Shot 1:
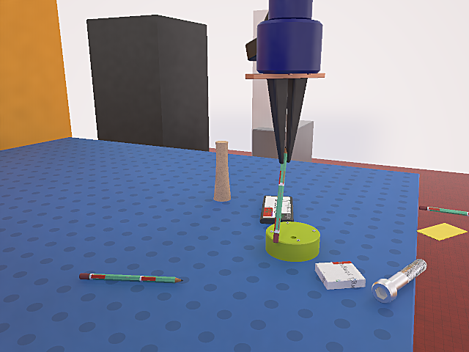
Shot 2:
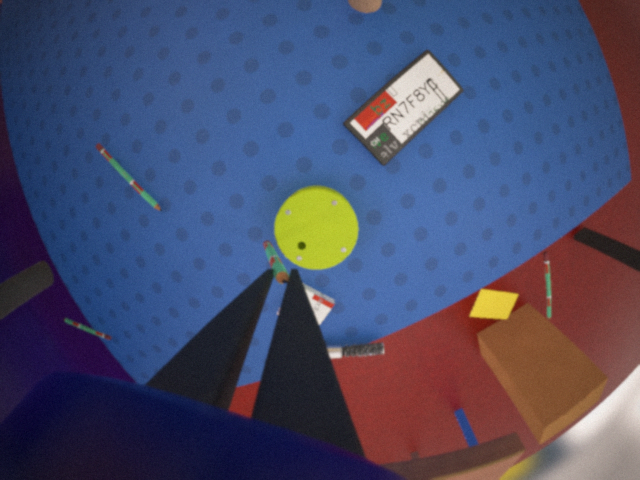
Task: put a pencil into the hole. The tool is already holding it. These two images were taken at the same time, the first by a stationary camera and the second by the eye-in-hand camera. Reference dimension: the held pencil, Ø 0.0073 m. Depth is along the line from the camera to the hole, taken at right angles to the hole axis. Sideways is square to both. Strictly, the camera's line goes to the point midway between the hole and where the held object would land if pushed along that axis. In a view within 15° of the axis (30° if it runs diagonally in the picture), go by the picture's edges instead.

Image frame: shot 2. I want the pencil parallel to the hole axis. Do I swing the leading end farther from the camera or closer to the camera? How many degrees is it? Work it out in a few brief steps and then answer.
Leading end at [267, 244]
50 mm back along its center line: [271, 253]
If it were straight, that would be at [254, 265]
The difference has a component of 15.9 px closer to the camera
At about 1.24 px/mm, that's 15.9 / 1.24 = 12.8 mm
Its rear end leans asin(12.8 / 50) = 15° that way, so its leading end points farther from the camera
Answer: 15° closer

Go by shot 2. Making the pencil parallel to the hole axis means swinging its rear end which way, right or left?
left

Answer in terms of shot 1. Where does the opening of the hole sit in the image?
[293, 237]

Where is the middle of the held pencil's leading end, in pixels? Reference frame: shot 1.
[275, 242]

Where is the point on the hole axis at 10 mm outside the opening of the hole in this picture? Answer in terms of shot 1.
[293, 230]

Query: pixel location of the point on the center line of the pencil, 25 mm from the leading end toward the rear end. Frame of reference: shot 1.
[277, 223]

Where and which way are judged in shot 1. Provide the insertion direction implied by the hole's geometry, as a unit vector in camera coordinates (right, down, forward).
[0.00, 0.96, 0.26]

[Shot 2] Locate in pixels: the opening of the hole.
[301, 245]

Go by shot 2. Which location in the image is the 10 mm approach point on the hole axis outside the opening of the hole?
[300, 249]

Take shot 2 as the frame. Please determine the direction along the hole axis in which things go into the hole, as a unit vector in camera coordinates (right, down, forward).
[0.01, -0.30, 0.95]

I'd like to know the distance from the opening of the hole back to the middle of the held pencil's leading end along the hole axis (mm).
1.0

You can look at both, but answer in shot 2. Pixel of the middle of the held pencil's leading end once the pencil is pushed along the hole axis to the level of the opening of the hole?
[267, 243]

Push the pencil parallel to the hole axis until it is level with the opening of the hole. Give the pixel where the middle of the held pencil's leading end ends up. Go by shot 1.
[275, 243]

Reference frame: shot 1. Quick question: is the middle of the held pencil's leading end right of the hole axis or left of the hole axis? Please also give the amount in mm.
23.3 mm left

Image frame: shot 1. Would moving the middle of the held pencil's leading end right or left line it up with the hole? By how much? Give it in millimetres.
23.3 mm right
